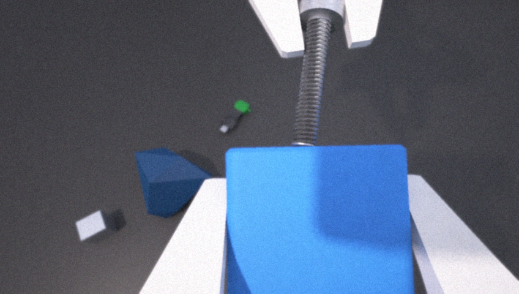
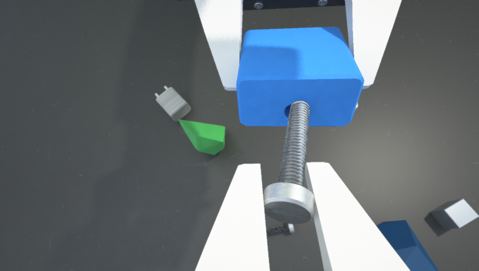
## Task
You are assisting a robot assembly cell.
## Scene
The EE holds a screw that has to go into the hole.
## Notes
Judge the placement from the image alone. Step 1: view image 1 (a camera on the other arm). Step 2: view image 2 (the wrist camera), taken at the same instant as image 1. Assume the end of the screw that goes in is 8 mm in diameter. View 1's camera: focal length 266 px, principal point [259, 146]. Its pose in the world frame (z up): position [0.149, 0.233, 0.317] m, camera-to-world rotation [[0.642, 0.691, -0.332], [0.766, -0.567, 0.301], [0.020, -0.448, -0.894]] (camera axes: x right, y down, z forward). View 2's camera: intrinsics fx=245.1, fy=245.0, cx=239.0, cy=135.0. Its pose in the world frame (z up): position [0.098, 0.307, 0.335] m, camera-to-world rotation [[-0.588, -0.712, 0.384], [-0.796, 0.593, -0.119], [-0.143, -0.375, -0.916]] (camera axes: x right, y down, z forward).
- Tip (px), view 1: [303, 146]
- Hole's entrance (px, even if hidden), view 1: [307, 150]
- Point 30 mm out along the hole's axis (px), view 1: [304, 59]
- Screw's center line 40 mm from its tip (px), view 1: [318, 26]
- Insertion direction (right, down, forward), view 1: [0.02, 1.00, -0.07]
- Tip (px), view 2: [300, 107]
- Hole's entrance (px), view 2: [294, 112]
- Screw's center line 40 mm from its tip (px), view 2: [289, 192]
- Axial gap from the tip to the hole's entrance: 0.9 mm
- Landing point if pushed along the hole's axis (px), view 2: [299, 106]
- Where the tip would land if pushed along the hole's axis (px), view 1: [303, 149]

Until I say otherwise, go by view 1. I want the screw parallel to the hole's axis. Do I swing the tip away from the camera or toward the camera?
Away

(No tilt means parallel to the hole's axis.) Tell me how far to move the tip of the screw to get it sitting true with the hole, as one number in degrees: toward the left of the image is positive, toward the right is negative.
-8.9°

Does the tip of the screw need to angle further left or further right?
Further right

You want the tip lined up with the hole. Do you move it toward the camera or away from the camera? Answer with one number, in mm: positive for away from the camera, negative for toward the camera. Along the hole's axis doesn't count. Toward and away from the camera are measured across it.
+3.5

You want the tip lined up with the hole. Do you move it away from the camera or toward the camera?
Away

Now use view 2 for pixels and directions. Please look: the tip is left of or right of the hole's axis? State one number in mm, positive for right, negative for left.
+2.3

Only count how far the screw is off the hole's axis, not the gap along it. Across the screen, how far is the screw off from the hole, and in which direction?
2.3 mm to the right
